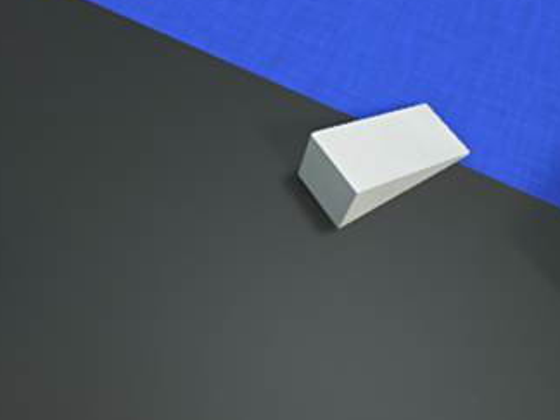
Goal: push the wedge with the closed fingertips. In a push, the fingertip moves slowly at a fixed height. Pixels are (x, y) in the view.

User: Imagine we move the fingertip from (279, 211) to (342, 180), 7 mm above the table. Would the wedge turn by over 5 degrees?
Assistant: No.
